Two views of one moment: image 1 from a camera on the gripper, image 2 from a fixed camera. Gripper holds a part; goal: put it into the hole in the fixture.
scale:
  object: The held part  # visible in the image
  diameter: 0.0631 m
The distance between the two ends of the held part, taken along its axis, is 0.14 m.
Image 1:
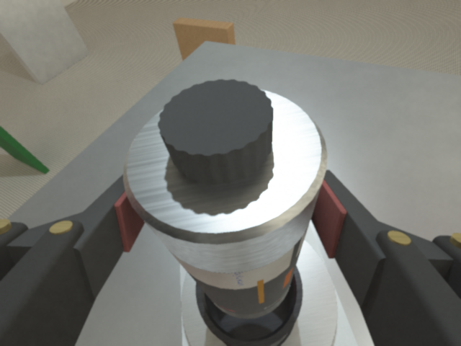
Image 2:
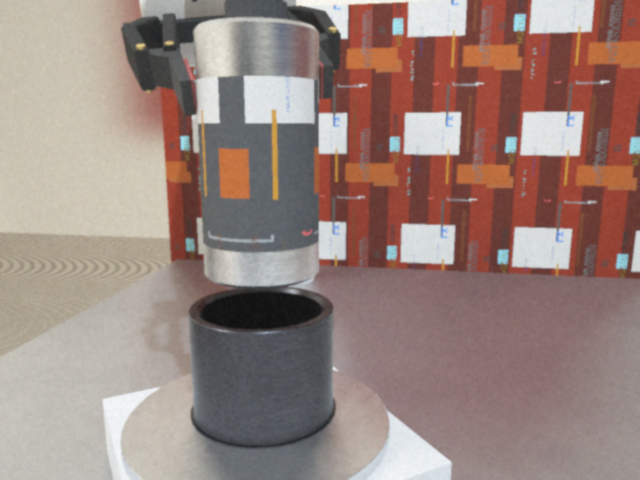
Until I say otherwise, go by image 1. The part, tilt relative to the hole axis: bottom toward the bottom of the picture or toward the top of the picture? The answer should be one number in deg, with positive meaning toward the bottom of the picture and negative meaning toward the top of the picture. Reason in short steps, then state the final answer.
Bottom at (246, 268)
50 mm back along its center line: (240, 241)
If it were straight, that would be at (240, 241)
The difference has a component of 0.0 px toward the top of the picture
At about 1.73 px/mm, that's 0.0 / 1.73 = 0.0 mm
Its tail end leans asin(0.0 / 50) = 0° that way
Answer: 0
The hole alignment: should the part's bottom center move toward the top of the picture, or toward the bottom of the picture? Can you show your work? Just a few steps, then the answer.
Bottom at (246, 268), hole at (247, 283)
Gap along the axis ≈ 20.9 mm
Pushed straight in, it lands at (247, 276)
Its miss has a component of 7.5 px toward the top of the picture
Scale that way ≈ 1.37 px/mm
Offset = 7.5 / 1.37 = 5.5 mm
Answer: Down
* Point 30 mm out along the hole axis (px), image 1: (245, 272)
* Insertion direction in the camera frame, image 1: [0.11, 0.61, 0.78]
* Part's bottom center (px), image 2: (262, 273)
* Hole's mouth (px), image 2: (261, 306)
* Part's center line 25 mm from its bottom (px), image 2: (261, 229)
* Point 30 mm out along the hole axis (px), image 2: (260, 255)
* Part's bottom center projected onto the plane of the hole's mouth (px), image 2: (263, 309)
